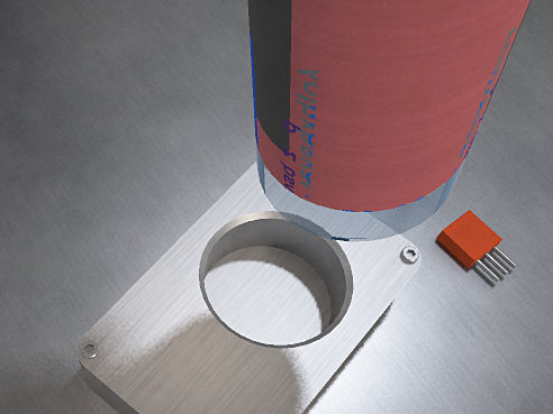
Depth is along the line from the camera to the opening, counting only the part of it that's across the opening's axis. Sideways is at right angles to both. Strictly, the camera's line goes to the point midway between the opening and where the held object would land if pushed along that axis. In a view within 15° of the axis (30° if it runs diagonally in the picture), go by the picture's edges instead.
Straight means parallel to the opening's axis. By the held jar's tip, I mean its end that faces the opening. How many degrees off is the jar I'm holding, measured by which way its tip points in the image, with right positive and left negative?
10°
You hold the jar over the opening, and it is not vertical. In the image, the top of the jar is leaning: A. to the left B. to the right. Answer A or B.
A
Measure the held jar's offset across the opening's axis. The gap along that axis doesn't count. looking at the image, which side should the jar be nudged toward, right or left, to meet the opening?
left
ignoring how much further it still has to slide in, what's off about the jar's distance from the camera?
it's too close
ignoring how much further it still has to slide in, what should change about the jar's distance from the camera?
make it farther
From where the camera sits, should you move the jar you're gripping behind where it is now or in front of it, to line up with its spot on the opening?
Behind
